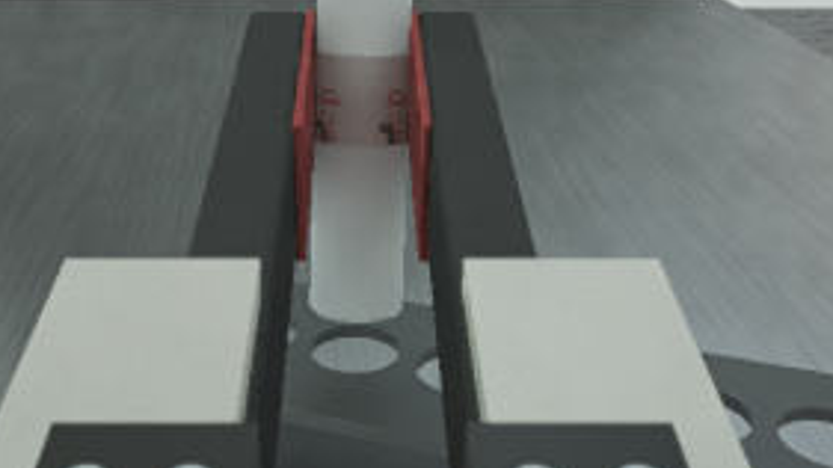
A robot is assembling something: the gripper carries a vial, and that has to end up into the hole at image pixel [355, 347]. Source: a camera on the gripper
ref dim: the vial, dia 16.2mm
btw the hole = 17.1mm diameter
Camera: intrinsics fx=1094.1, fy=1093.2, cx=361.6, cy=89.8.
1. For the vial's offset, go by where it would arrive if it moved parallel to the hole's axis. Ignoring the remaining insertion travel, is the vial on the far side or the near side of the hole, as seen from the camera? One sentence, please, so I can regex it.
It is on the near side.
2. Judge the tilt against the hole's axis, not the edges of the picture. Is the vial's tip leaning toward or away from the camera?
It's leaning toward the camera.
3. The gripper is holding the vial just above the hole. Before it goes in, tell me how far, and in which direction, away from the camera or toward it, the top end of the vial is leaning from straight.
11 degrees, away from the camera
